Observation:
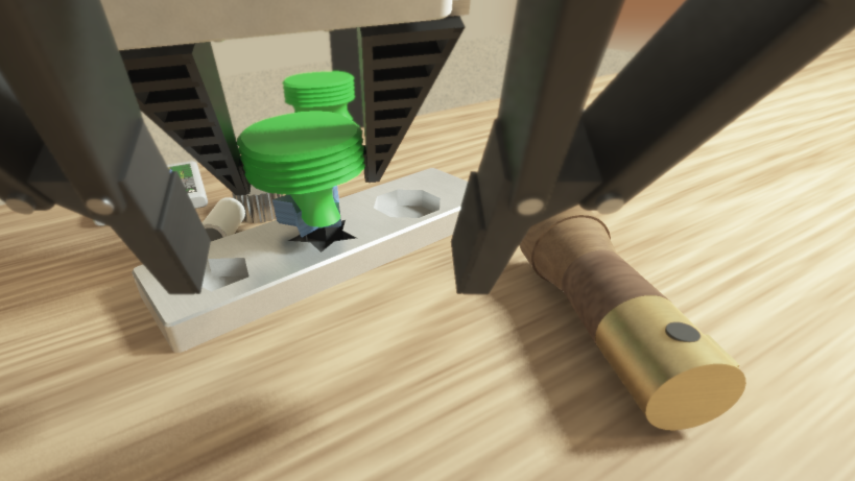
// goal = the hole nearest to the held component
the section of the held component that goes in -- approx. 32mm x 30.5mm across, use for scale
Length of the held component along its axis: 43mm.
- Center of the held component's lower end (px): [312, 219]
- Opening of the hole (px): [323, 233]
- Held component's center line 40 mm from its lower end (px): [299, 137]
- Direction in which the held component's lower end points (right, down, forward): [0.08, 0.80, 0.60]
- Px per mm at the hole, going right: 2.1
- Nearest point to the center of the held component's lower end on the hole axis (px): [322, 225]
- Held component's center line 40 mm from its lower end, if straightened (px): [302, 135]
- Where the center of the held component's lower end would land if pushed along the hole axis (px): [313, 227]
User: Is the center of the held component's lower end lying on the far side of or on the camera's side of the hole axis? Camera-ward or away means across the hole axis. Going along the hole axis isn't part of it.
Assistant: Far side
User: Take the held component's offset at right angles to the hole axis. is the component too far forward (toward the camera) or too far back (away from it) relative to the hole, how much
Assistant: too far back, 7.0 mm
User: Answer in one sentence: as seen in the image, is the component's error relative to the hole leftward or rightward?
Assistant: Its error is leftward.
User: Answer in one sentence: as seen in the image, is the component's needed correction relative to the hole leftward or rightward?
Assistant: Its needed correction is rightward.
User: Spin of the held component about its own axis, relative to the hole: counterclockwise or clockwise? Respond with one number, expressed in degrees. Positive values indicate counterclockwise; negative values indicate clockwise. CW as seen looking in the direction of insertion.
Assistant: -13
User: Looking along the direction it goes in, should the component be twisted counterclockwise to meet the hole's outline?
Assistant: Yes.
